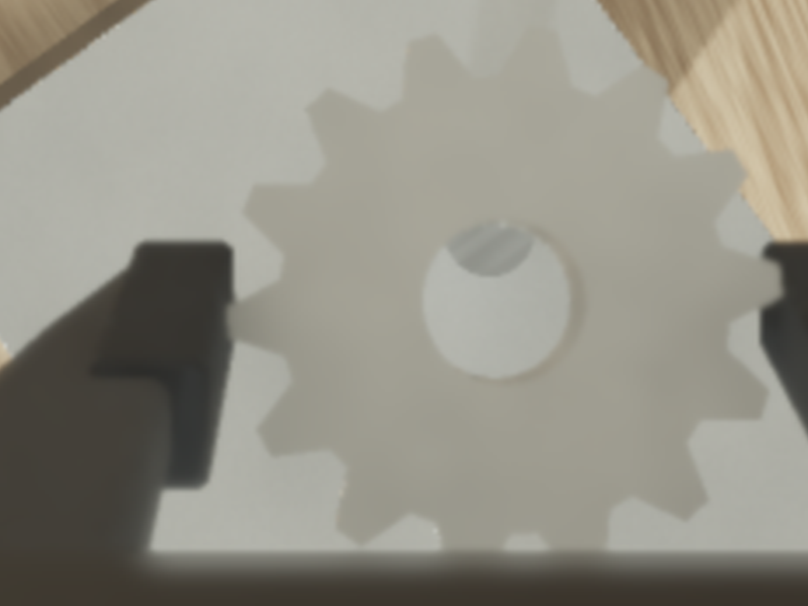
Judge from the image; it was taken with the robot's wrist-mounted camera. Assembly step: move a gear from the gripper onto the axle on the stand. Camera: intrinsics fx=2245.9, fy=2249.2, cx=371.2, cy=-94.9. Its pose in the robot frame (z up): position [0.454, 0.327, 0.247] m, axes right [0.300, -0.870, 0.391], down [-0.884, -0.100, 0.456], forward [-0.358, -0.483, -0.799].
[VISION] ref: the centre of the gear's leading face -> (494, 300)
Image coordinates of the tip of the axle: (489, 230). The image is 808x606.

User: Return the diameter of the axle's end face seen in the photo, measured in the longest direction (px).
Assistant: 92
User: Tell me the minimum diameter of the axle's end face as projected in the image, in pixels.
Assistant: 91
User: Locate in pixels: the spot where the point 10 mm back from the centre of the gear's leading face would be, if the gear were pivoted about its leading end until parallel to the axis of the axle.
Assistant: (497, 305)
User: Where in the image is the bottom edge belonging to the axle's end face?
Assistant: (489, 277)
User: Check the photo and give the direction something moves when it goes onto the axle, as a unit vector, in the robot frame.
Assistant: [-0.47, -0.51, -0.72]
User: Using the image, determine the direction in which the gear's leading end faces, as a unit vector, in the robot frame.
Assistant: [-0.50, -0.49, -0.71]
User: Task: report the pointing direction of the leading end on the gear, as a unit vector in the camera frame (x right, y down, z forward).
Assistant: [0.00, 0.17, 0.99]
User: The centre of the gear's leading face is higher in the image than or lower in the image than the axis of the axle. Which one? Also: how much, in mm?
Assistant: 5.0 mm lower
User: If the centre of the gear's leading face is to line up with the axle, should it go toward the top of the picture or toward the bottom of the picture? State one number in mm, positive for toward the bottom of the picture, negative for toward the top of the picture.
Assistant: -5.0
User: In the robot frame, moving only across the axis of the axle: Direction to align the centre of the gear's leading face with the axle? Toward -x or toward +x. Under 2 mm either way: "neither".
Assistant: +x
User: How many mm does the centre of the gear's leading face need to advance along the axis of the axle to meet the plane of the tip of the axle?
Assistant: Can't tell exactly when looking along the axis: probably 47 to 70 mm. A look from the side would settle it.
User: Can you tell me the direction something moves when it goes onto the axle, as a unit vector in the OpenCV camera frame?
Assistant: [0.03, 0.14, 0.99]
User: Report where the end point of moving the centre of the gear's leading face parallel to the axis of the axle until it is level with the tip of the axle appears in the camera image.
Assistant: (480, 282)
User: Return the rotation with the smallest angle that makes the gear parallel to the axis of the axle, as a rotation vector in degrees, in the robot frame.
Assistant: [-1, -2, 2]
